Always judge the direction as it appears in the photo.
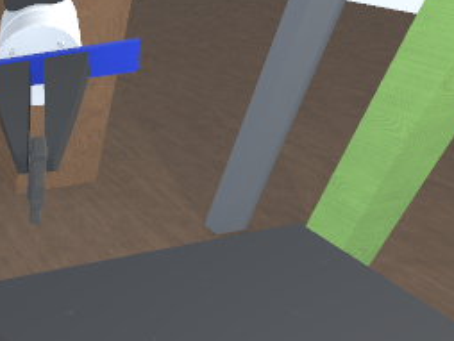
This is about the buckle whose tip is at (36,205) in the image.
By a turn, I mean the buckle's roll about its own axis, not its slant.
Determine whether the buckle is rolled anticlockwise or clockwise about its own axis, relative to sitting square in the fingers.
Clockwise
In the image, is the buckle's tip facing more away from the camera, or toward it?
Toward
